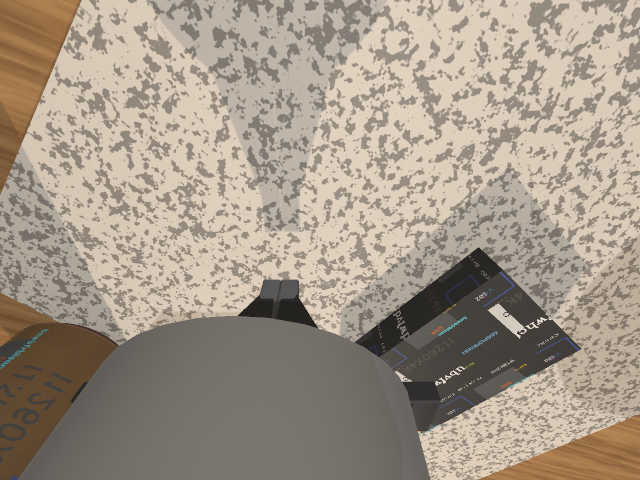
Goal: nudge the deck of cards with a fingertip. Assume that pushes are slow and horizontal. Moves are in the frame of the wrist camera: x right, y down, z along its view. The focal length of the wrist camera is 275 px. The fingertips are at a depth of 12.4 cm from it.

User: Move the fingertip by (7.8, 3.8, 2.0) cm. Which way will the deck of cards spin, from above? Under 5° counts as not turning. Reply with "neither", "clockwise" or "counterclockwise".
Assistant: neither

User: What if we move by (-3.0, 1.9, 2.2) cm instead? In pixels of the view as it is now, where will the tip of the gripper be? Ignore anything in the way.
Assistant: (231, 314)

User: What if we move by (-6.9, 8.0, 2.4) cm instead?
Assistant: (160, 427)

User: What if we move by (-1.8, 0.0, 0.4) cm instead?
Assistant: (244, 284)
